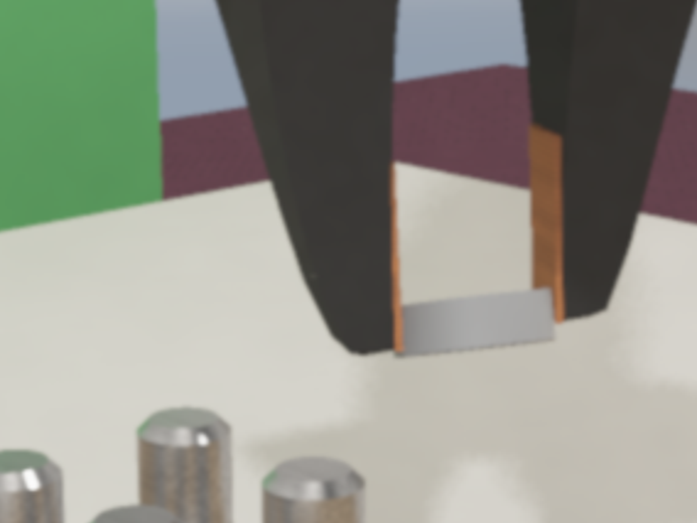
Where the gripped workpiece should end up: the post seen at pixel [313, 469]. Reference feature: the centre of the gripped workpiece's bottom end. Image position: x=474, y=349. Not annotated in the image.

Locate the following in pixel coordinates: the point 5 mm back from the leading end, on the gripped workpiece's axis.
x=471, y=317

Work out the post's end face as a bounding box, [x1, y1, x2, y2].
[274, 456, 351, 481]

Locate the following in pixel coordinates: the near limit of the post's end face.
x=311, y=481

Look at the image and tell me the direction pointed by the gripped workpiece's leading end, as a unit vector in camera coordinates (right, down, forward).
[0.11, 0.99, 0.02]

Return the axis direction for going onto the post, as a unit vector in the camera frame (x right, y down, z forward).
[0.04, 0.95, 0.32]

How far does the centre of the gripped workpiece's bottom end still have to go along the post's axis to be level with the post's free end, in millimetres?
9.9 mm

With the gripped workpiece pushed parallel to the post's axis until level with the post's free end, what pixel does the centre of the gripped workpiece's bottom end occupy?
x=473, y=411

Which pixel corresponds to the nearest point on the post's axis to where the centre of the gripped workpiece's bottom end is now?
x=312, y=403

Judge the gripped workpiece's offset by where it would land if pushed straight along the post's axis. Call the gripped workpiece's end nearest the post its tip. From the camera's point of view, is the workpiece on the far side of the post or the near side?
The far side

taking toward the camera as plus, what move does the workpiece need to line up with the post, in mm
+27.1 mm

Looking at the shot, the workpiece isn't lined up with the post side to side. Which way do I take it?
Left

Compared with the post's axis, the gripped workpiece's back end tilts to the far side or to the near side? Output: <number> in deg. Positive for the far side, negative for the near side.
+17
